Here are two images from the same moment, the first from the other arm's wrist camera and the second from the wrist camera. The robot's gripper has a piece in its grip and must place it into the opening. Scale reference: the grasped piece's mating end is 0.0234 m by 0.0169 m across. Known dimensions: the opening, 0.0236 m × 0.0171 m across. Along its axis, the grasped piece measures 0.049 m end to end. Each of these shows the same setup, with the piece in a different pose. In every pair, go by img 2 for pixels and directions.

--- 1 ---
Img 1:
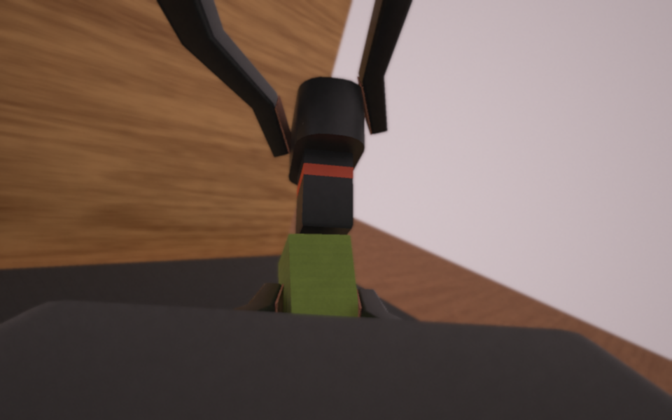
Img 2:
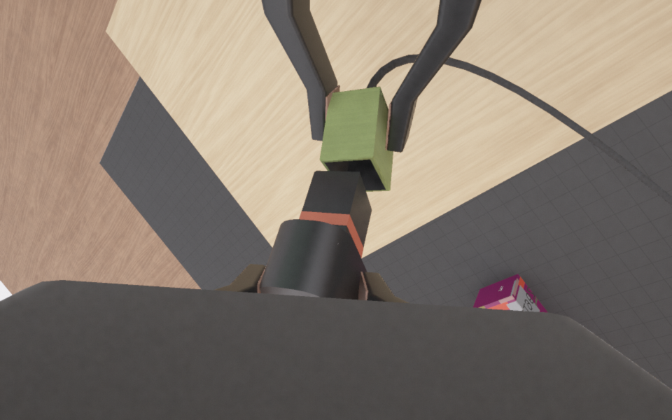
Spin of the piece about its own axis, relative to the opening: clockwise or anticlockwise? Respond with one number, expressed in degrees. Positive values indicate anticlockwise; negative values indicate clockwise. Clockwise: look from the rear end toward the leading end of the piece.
-4
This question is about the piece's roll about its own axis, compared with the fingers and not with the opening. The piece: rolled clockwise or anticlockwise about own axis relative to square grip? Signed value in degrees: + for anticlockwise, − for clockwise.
19
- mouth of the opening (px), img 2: [356, 176]
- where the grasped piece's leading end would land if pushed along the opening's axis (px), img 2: [346, 177]

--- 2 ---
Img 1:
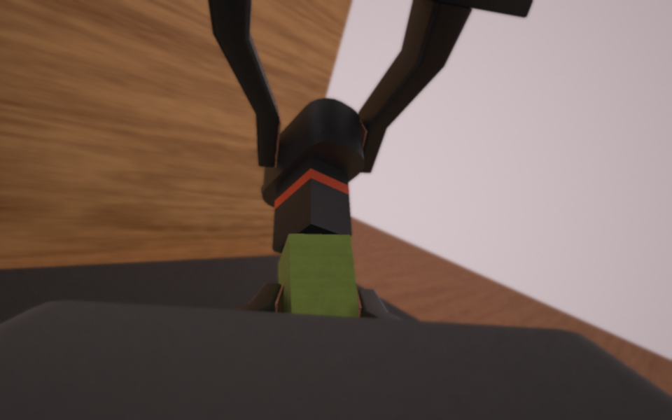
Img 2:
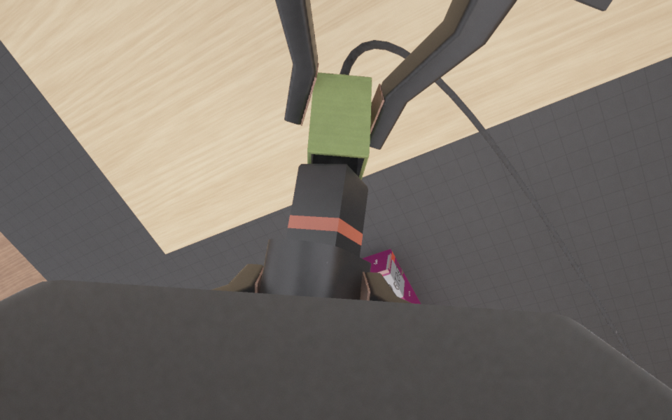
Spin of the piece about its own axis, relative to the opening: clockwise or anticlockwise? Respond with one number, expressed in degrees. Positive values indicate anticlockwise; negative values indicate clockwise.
24
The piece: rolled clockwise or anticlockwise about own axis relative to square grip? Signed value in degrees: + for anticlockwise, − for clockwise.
25
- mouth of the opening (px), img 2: [335, 170]
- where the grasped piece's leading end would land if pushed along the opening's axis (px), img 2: [336, 171]

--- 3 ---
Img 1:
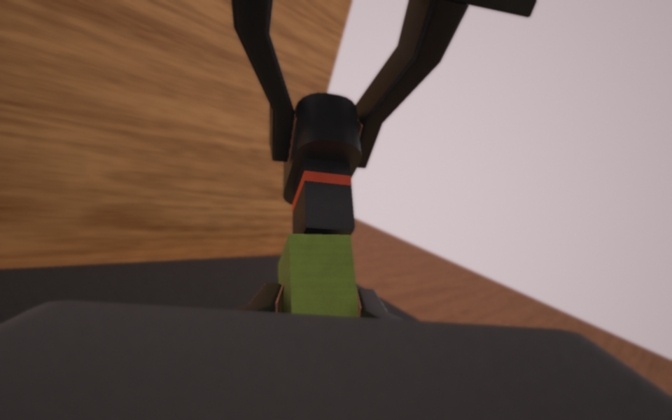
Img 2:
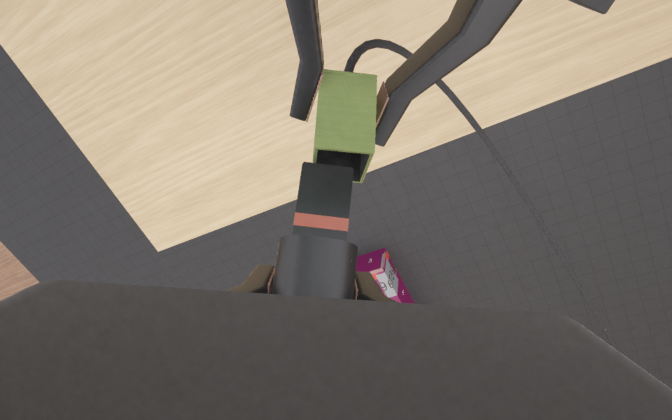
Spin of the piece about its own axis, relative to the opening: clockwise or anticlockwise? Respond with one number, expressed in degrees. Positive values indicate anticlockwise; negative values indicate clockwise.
2
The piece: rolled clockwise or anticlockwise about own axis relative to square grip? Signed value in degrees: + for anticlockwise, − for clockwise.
0
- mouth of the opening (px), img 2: [340, 166]
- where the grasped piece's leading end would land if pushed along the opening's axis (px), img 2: [327, 168]

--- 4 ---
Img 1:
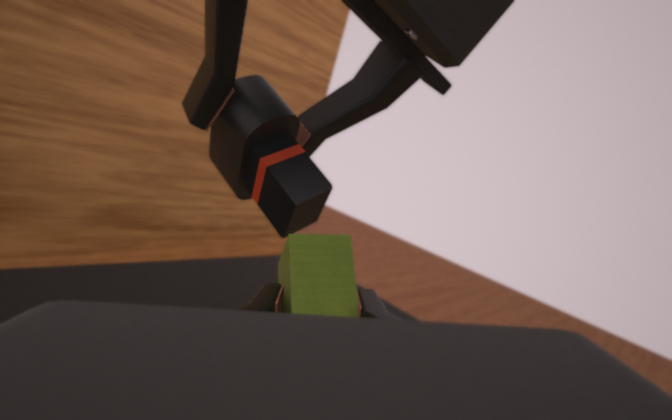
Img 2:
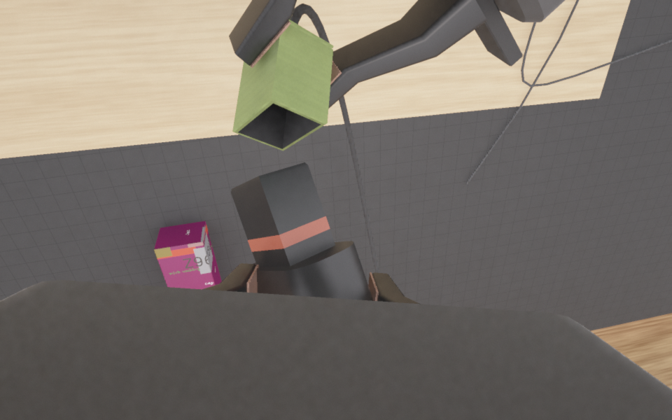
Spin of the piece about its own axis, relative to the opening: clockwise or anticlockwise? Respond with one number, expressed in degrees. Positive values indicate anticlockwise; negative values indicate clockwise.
5
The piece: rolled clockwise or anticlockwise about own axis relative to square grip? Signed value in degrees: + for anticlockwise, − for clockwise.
-34
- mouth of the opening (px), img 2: [278, 128]
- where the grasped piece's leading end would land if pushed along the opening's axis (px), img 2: [272, 132]
